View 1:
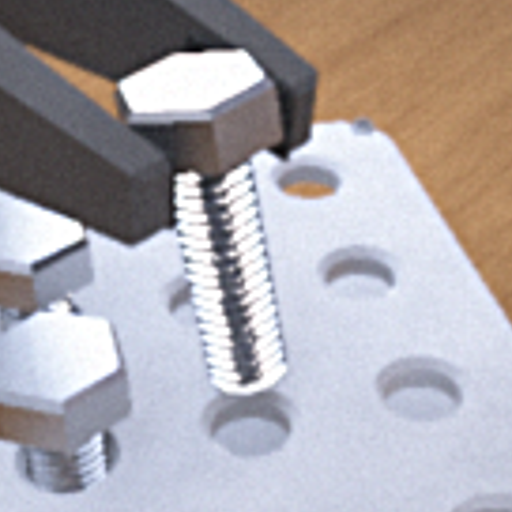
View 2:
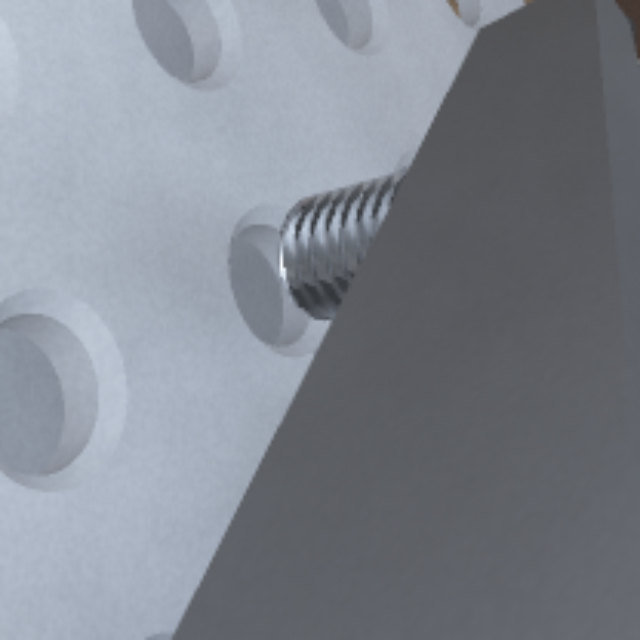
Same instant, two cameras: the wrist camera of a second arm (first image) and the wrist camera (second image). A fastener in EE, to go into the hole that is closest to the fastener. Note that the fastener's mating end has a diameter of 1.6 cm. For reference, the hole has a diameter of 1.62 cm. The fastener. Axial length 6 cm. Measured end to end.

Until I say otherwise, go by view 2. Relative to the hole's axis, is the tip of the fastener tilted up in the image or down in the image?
Up

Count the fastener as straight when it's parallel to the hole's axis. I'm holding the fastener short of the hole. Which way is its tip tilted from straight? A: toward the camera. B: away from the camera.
B

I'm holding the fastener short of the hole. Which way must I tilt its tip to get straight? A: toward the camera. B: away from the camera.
A

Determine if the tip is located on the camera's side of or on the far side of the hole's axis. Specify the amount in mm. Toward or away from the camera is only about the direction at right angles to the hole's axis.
3.7 mm to the camera's side

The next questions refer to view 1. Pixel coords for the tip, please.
(249, 373)

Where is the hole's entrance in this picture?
(250, 420)

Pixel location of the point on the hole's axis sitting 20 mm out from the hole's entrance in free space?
(249, 343)

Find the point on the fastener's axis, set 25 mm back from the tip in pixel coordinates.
(226, 262)

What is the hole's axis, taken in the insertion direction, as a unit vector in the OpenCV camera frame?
[0.00, 0.71, 0.70]

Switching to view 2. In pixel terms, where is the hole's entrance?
(283, 279)

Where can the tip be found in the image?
(320, 257)

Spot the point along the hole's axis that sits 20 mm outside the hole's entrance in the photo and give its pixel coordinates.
(406, 227)

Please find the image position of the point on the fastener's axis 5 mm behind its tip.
(349, 250)

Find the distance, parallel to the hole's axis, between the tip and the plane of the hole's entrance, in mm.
9.2 mm

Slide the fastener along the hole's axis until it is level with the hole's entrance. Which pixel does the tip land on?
(264, 281)

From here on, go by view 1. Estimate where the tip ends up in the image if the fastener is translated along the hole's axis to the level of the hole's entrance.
(249, 407)

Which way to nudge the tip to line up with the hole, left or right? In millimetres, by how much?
0.2 mm right
